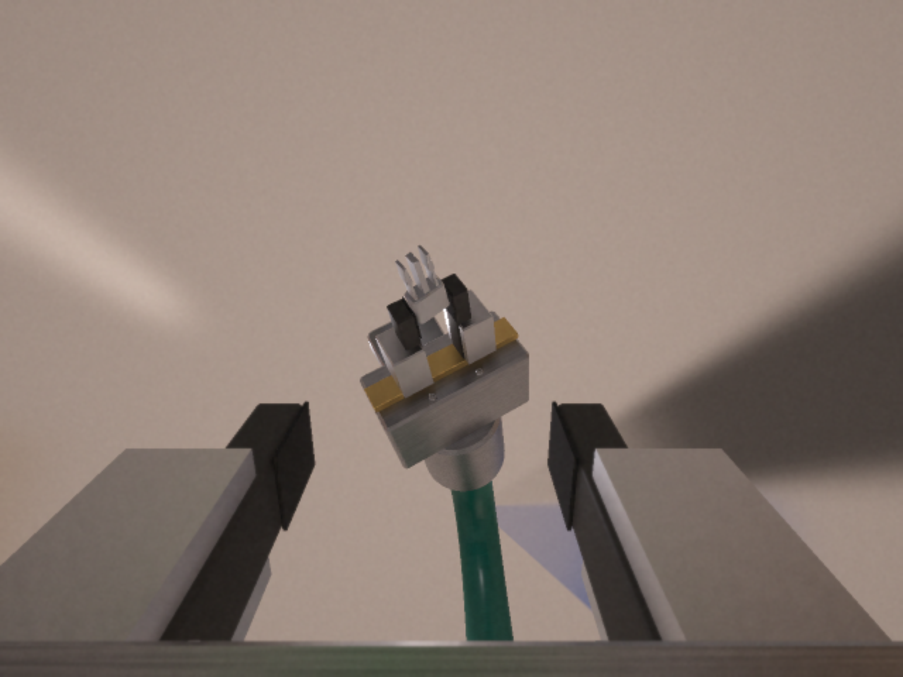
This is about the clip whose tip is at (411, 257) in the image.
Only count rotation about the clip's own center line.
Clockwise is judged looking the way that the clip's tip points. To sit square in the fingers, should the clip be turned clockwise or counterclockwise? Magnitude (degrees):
Counterclockwise, 6°
